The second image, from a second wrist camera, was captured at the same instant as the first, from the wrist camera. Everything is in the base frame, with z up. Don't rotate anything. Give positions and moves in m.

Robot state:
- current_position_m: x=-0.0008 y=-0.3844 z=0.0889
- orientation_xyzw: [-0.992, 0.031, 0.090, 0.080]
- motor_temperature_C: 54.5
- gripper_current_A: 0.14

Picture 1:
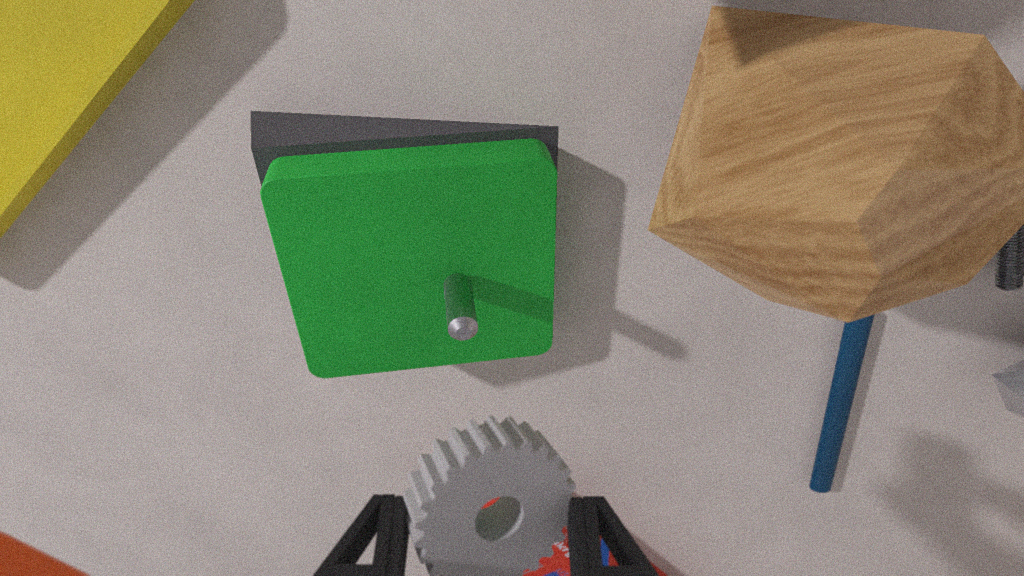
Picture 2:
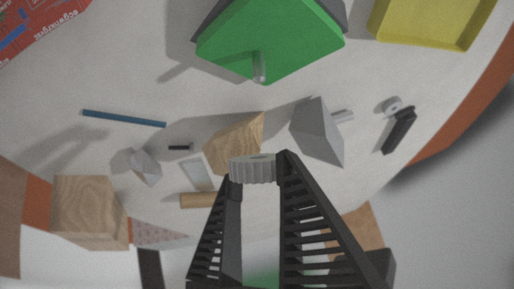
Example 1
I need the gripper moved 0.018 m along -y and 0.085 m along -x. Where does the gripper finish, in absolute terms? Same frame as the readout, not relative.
x=-0.0858 y=-0.4024 z=0.0889
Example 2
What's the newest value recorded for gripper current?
0.14 A
